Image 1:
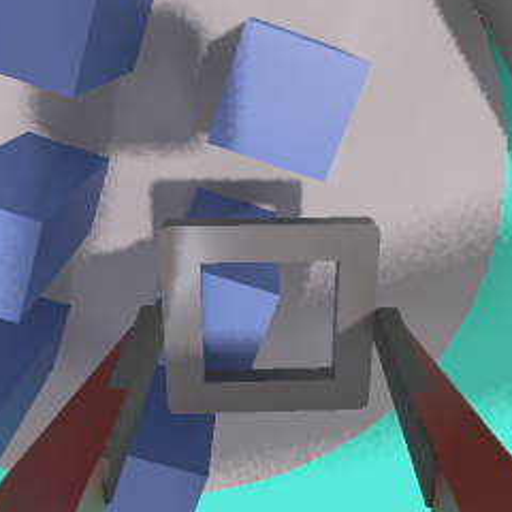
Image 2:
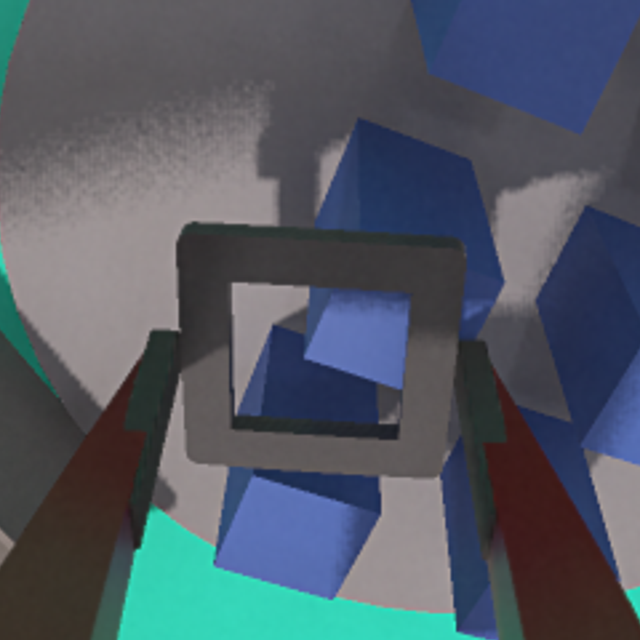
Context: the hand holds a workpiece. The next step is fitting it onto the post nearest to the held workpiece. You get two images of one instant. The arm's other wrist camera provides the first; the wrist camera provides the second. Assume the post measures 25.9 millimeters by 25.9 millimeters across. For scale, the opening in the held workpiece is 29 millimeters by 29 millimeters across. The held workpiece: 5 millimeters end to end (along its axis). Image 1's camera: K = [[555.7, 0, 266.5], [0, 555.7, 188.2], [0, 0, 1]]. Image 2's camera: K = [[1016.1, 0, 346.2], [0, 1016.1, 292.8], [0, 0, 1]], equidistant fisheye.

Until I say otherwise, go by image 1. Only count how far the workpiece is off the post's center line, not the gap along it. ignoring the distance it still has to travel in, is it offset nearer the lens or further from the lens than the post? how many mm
nearer the lens, 6.2 mm

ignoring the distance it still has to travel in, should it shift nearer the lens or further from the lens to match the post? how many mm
further from the lens, 6.2 mm

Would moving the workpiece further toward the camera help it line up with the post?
No

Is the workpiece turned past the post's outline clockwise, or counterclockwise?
counterclockwise

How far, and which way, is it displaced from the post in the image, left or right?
13.4 mm right

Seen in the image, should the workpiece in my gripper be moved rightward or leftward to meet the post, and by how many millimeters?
Leftward, 13.4 mm

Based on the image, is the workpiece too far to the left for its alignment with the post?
No

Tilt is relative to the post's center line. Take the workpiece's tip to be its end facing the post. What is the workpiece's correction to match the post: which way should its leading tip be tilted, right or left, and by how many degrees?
Right, 2 degrees

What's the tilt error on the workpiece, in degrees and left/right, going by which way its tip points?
2° left

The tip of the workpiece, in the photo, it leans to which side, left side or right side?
left
